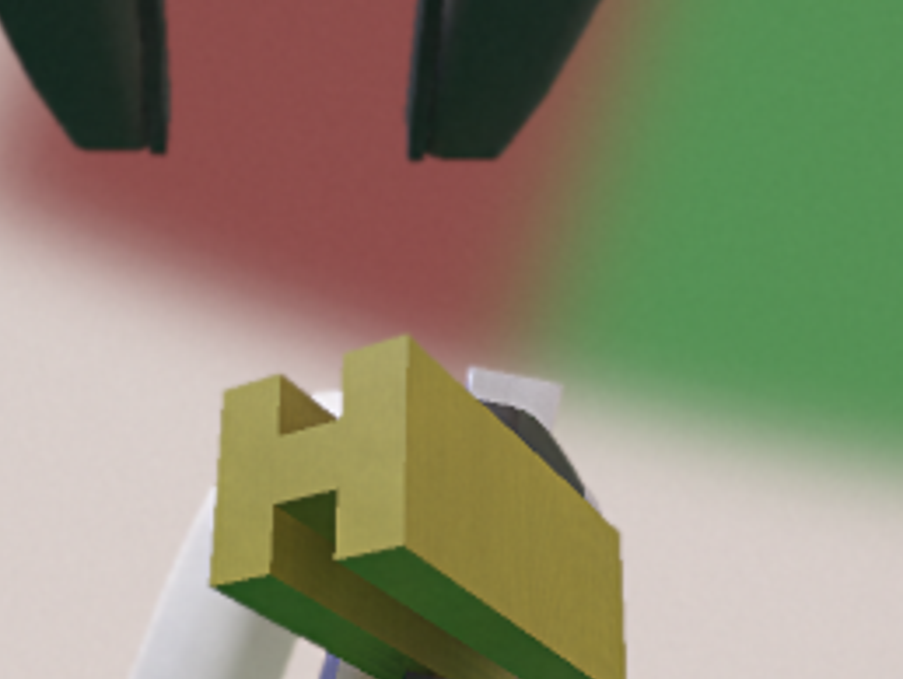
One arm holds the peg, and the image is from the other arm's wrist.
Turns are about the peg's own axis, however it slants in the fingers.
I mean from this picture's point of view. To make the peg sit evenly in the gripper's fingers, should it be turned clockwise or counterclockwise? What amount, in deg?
15 degrees clockwise
